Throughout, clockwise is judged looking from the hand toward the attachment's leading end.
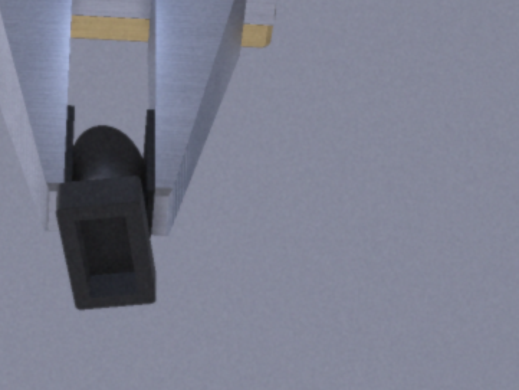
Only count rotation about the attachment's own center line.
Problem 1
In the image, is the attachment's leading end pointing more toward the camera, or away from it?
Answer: toward

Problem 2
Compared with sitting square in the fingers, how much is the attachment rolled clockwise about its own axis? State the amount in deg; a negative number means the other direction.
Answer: +11

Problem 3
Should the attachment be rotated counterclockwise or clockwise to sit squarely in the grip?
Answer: counterclockwise
